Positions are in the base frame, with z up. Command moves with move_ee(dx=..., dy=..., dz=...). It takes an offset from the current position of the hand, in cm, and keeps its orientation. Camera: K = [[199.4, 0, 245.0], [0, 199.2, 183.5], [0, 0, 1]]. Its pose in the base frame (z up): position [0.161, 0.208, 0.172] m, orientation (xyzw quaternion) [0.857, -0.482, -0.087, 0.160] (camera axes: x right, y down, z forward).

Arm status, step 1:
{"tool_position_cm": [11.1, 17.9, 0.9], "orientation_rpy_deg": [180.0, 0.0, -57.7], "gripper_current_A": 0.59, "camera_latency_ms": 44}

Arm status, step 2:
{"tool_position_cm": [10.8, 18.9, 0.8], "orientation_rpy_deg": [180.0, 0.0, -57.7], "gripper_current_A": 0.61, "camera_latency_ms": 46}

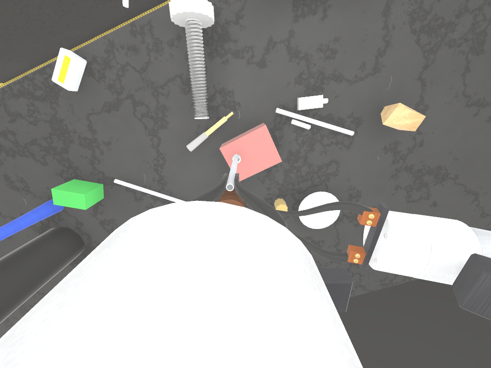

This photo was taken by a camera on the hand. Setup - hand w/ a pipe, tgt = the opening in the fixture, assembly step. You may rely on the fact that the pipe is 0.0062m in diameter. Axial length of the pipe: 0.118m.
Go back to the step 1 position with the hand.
move_ee(dx=0.3, dy=-1.0, dz=0.1)
